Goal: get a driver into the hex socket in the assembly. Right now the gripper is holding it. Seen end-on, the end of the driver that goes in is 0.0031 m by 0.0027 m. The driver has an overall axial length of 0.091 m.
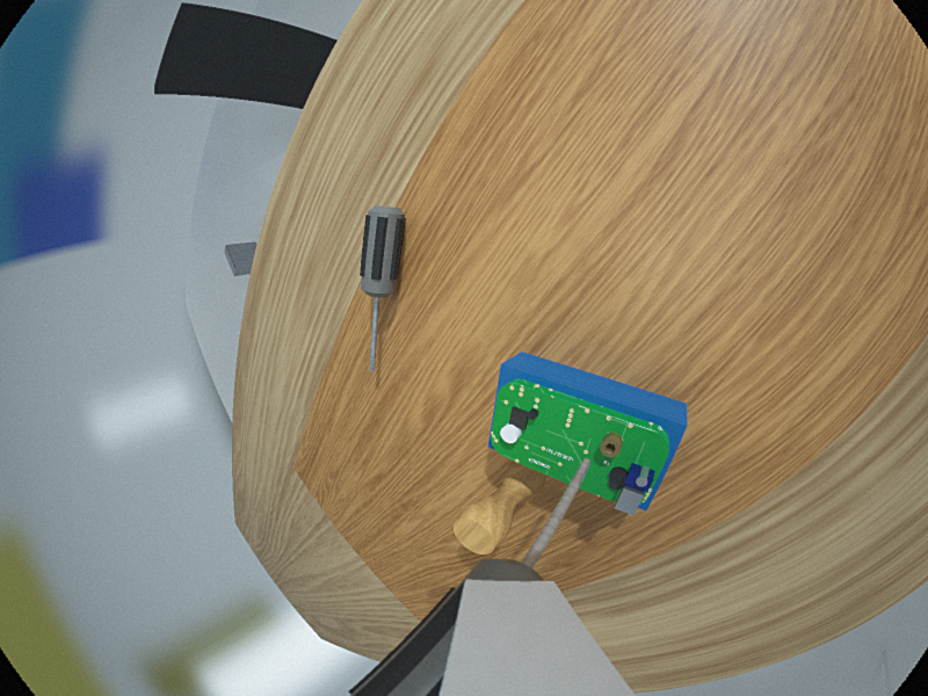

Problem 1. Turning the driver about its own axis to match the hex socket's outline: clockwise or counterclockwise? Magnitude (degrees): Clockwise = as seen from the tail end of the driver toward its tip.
Hard to tell from this view: somewhere between 7° clockwise and 27° counterclockwise. A closer look or another angle would help.

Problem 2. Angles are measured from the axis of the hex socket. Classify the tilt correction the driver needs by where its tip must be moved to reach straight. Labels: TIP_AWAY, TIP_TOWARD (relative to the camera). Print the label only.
TIP_AWAY

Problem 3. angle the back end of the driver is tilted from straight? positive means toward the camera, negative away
-5°
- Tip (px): [586, 461]
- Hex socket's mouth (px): [610, 448]
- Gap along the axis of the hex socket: 11.9 mm
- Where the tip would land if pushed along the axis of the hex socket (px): [596, 443]
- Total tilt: 5°
